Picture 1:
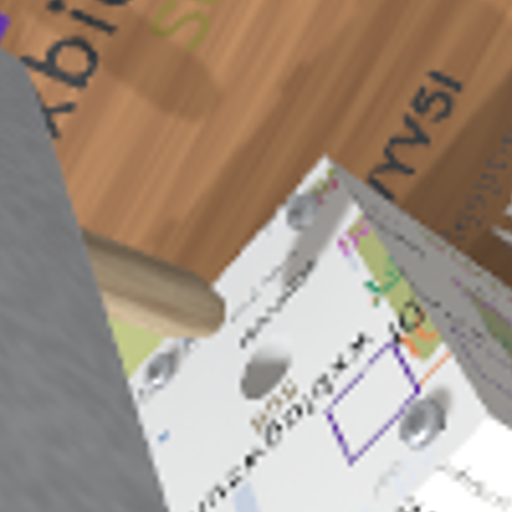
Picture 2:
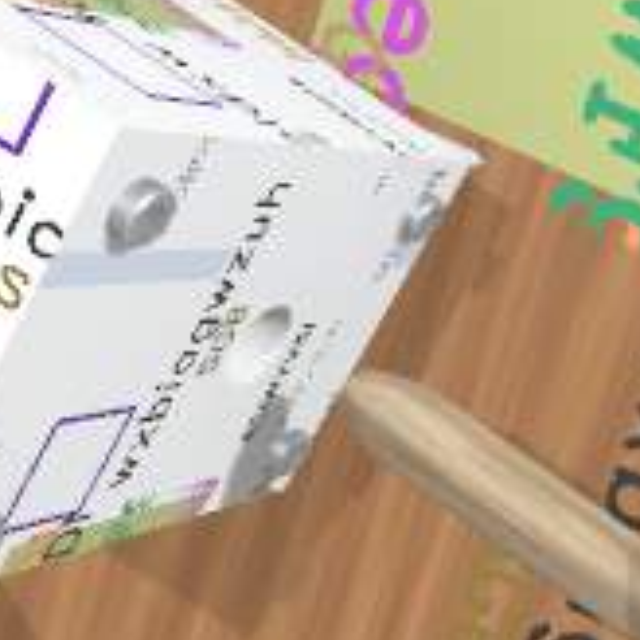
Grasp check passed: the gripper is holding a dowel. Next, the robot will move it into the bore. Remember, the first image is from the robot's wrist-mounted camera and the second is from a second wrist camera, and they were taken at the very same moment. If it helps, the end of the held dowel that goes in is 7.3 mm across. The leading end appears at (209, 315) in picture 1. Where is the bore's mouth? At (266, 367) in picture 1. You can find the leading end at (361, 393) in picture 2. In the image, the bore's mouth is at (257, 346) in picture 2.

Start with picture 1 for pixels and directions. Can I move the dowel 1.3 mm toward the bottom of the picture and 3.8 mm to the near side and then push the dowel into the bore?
Not yet. Tilt the dowel's back end 9° toward the top of the picture and 15° to the far side, pivoting on its leading end. Then make that move, and push it straight in.
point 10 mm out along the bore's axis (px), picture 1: (196, 323)
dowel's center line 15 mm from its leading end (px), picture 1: (106, 277)
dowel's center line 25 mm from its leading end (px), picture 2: (593, 559)
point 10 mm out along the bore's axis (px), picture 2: (370, 418)
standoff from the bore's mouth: 7.1 mm
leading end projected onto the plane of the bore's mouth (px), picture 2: (283, 343)
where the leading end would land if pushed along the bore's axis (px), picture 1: (258, 346)
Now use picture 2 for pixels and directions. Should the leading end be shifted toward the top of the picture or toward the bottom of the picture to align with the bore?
down
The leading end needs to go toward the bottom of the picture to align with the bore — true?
yes
